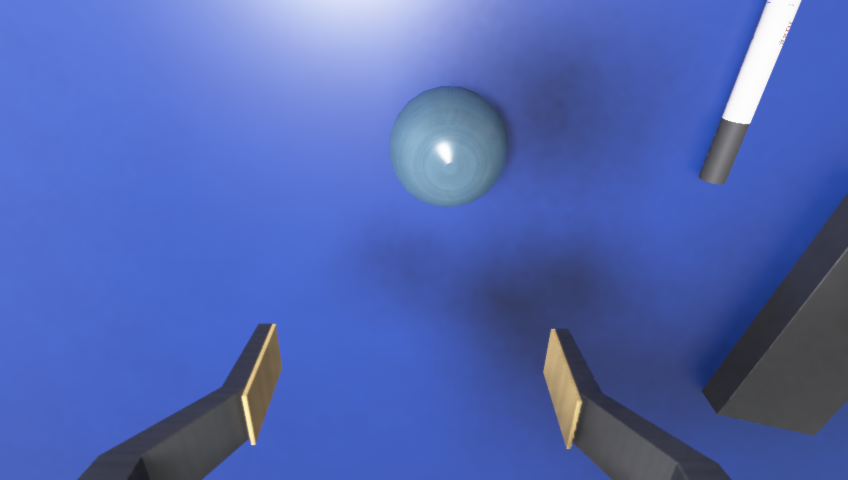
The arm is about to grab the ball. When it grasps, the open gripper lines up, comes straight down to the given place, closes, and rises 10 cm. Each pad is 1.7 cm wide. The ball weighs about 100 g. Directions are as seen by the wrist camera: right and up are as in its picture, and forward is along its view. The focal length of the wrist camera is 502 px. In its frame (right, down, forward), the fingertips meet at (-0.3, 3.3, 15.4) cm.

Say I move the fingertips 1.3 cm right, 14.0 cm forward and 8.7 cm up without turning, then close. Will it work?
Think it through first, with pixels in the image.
Open fingertips: (371, 146) and (511, 149)
Their height above the table: 3.4 cm
Way in: clear.
The fingers overlap it by 3.5 cm from their tips.
Width at the pads: 6.8 cm
Once gripped, the pads press on it head-on.
Weight: about 100 g
Center of mass: (447, 147), 0.2 cm horizontally from the middle of where it's gripped
The pads can hold that.
Answer: Yes

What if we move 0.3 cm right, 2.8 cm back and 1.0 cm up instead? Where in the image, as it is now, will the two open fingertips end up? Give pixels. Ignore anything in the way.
(259, 329) and (586, 335)

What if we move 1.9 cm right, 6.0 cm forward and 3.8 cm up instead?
(364, 227) and (556, 231)

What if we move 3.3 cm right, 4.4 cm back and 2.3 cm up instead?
(374, 284) and (748, 291)

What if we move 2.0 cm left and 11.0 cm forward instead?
(301, 301) and (457, 304)
